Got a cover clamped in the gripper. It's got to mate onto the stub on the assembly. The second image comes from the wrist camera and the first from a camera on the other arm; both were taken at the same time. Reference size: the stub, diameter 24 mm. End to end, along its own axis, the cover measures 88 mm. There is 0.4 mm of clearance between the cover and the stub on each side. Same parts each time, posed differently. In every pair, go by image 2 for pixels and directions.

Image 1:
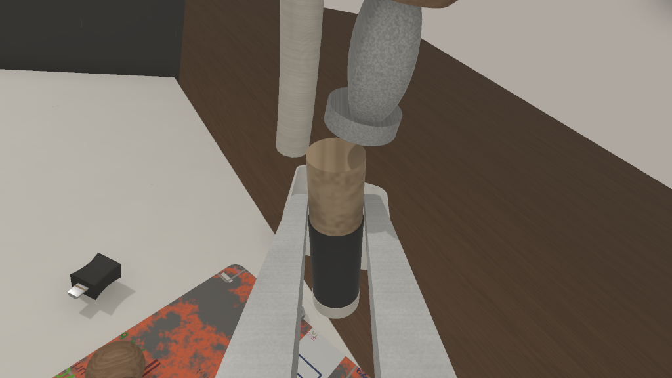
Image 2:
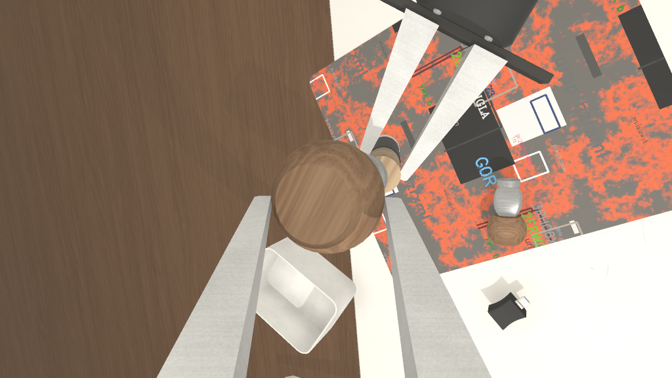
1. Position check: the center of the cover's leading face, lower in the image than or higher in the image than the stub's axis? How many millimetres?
higher, 1 mm
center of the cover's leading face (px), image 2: [364, 177]

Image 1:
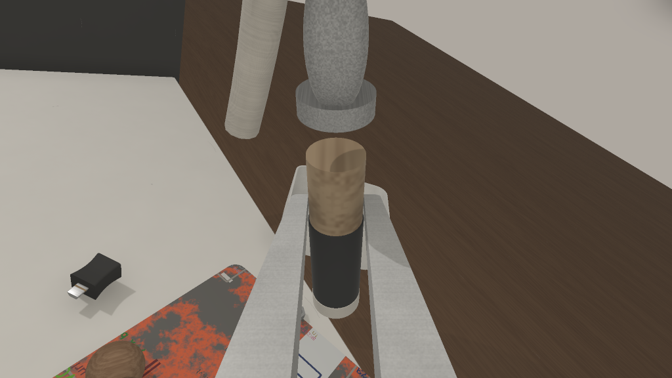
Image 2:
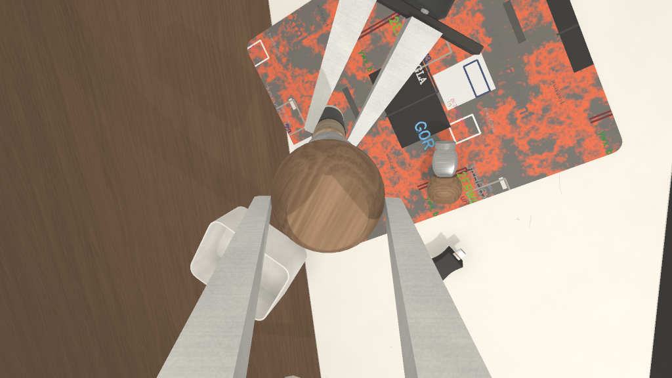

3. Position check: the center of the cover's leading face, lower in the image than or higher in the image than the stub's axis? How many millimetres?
0 mm
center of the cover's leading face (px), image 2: [328, 154]

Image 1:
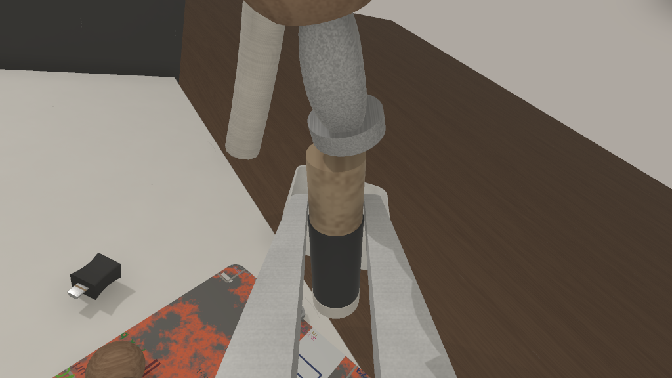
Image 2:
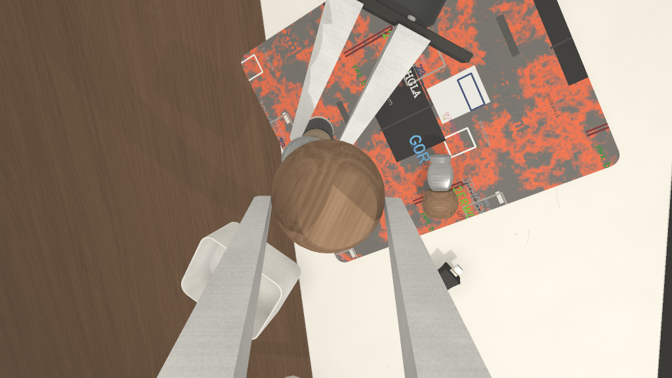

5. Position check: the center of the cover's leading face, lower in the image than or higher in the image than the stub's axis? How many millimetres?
higher, 1 mm
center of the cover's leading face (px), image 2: [304, 159]

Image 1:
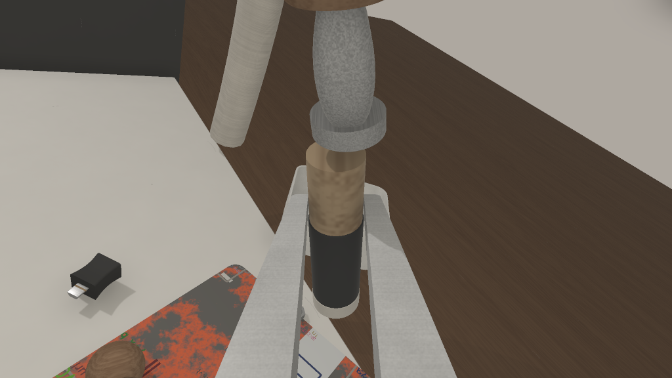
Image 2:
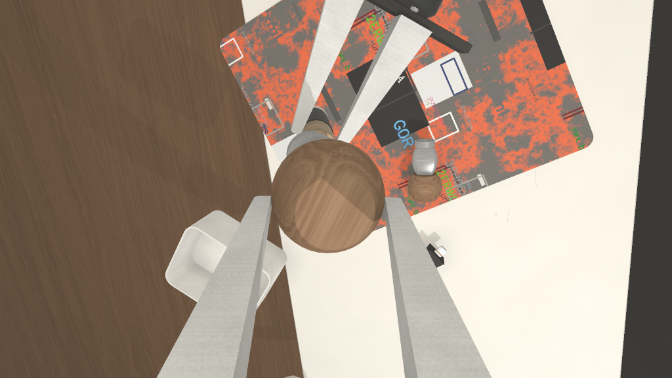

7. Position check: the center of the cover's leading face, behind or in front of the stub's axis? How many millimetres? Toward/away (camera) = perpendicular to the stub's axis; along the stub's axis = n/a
in front, 1 mm
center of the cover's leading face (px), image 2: [310, 153]

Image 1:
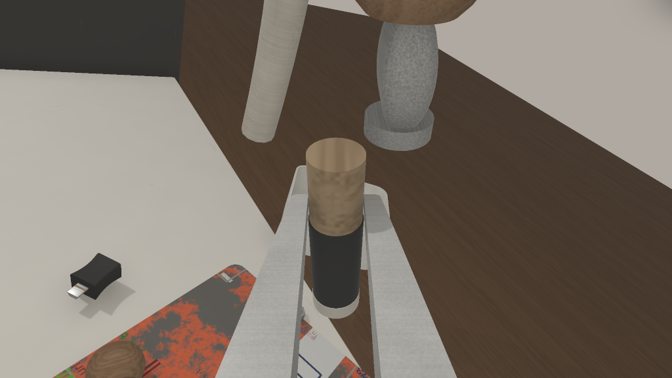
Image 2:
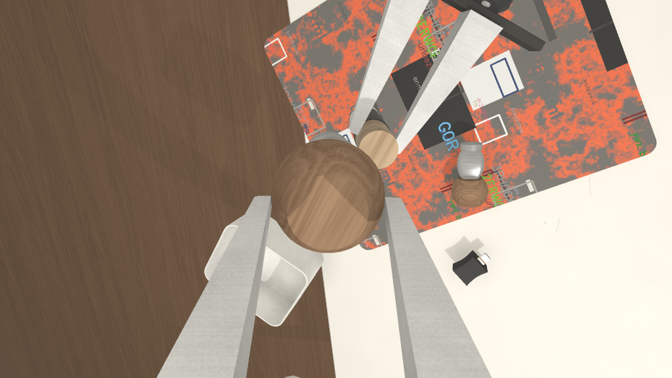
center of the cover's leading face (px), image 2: [328, 154]

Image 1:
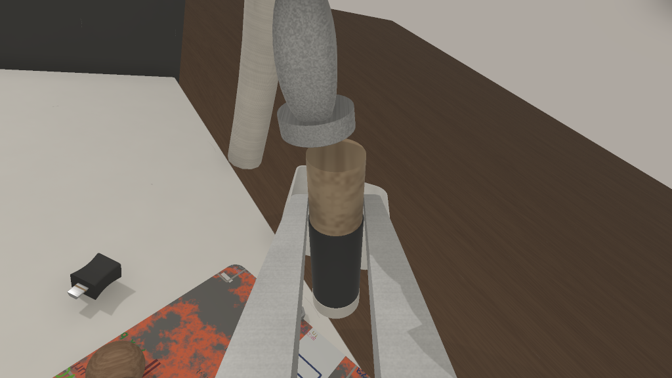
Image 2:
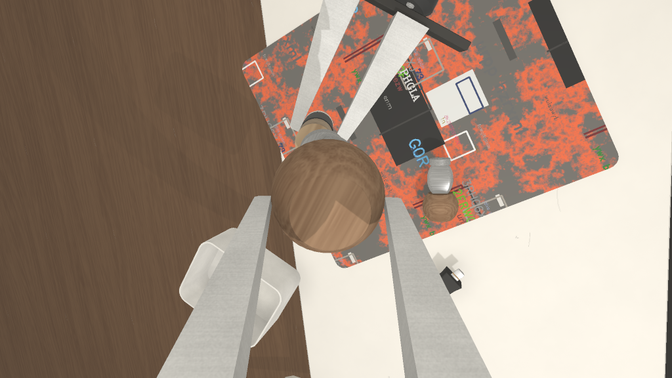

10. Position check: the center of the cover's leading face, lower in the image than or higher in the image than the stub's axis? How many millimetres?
lower, 4 mm
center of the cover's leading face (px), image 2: [322, 151]
